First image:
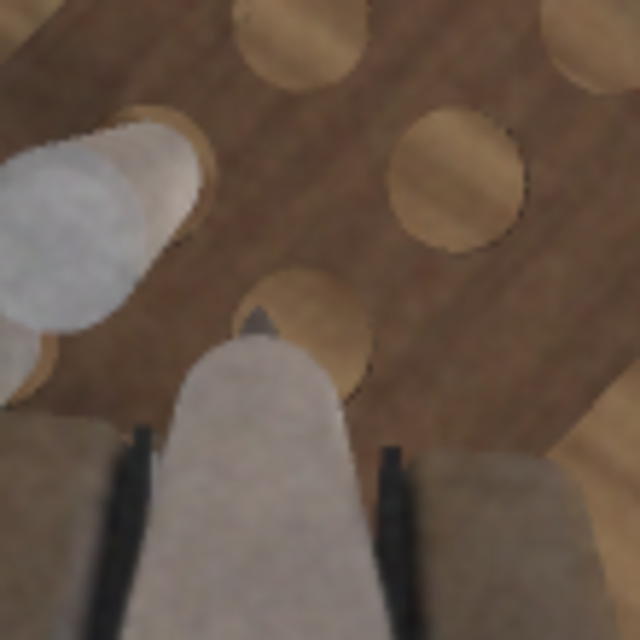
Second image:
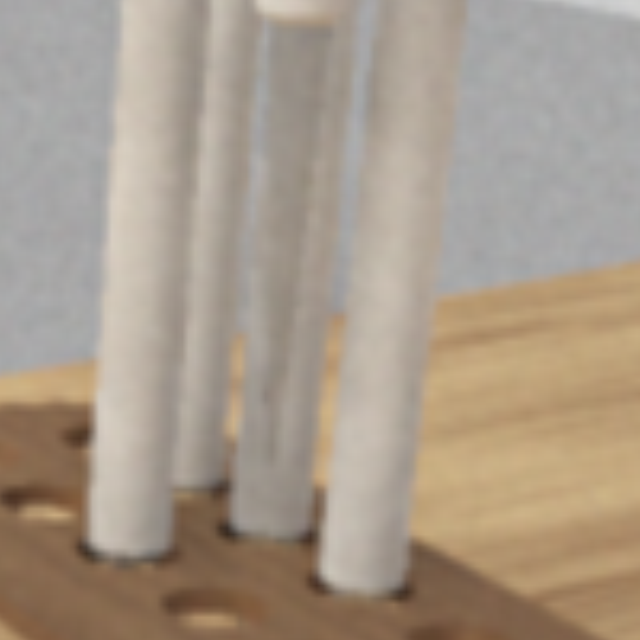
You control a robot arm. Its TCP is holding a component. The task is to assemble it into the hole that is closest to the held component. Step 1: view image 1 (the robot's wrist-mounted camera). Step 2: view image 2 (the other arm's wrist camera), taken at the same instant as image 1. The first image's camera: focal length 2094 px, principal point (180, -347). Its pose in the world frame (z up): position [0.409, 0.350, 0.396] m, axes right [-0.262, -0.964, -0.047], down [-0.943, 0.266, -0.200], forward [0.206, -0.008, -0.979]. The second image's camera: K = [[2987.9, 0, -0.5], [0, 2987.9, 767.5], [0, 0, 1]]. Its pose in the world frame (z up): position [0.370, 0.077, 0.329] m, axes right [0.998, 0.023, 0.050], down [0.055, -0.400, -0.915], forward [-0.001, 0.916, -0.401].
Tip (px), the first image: (259, 315)
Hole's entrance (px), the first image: (302, 342)
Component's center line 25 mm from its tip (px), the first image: (258, 368)
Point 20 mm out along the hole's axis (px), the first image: (305, 378)
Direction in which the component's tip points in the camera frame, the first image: [0.04, 0.18, 0.98]
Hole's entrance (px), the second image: (215, 606)
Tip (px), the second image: (269, 462)
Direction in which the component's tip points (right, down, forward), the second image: [-0.03, 0.91, 0.40]
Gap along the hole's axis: 14.4 mm
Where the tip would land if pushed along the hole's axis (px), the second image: (256, 601)
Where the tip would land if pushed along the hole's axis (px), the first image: (261, 295)
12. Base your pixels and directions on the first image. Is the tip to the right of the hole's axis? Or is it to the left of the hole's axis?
Left
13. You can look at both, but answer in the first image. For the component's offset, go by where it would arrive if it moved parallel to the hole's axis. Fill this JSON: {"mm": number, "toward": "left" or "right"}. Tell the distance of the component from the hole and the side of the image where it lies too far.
{"mm": 3.2, "toward": "left"}
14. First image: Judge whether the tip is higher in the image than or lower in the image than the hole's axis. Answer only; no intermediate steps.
Higher
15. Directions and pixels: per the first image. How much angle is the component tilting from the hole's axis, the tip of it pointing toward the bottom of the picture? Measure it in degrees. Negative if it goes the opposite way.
-1
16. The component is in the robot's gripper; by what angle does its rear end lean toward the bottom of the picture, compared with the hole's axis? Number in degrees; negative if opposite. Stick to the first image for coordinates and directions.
1
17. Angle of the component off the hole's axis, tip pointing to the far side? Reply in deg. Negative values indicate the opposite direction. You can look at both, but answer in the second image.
0
